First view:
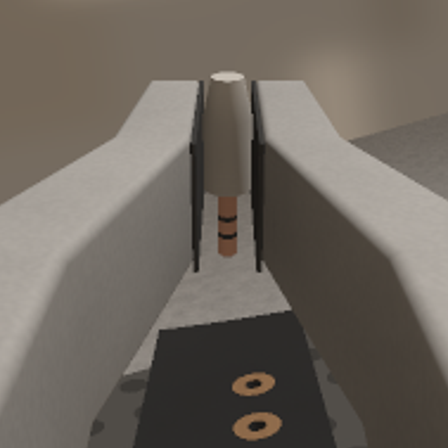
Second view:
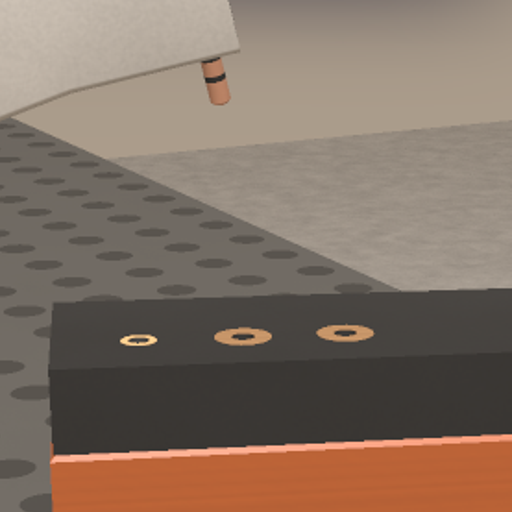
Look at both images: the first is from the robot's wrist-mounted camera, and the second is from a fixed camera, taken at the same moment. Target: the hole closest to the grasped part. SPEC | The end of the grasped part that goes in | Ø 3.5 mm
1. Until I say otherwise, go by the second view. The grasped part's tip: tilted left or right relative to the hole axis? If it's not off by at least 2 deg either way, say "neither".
right
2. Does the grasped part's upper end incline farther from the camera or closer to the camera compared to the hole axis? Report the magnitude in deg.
10 deg closer
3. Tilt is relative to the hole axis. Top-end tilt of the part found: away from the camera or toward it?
The top end is tilted 10° toward the camera.
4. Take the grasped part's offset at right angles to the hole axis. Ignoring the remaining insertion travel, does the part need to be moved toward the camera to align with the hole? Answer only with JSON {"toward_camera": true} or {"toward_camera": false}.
{"toward_camera": false}
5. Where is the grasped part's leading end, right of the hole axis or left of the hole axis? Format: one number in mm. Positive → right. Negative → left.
-2.9
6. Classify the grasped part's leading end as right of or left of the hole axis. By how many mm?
2.9 mm left
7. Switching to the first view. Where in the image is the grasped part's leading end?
(227, 253)
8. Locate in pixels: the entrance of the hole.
(257, 425)
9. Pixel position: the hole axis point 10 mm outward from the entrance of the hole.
(249, 387)
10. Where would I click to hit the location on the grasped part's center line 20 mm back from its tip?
(227, 155)
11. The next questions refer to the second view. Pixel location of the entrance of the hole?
(243, 336)
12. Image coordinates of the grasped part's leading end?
(221, 102)
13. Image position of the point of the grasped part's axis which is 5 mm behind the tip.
(214, 74)
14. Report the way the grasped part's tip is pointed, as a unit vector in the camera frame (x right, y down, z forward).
[0.17, 0.85, 0.50]
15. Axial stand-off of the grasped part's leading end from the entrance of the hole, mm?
41.1 mm
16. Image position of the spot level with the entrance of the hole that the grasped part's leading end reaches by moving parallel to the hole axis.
(226, 338)
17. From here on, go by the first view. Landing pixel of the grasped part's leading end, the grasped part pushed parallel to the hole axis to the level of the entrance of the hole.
(261, 433)
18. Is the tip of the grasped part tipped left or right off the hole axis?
left
